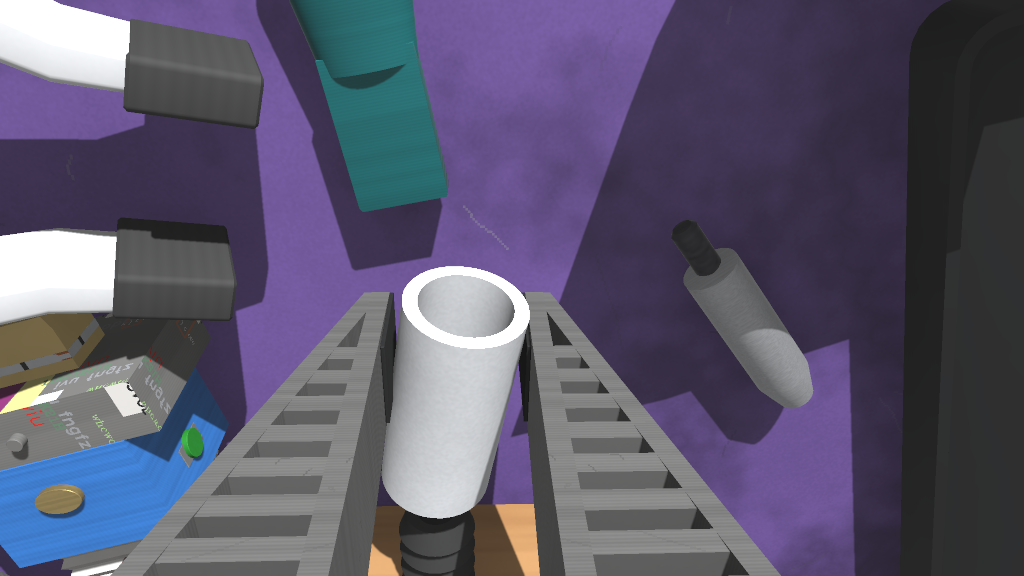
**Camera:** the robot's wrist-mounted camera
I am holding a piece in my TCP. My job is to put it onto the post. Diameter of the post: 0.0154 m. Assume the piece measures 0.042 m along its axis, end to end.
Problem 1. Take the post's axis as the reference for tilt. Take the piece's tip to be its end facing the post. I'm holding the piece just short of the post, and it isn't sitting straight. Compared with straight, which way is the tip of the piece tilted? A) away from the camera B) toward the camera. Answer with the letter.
A
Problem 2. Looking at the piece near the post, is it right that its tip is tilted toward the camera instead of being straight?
No
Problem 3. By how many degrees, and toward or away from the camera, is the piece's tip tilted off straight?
9 degrees, away from the camera.
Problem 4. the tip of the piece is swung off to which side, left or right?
left
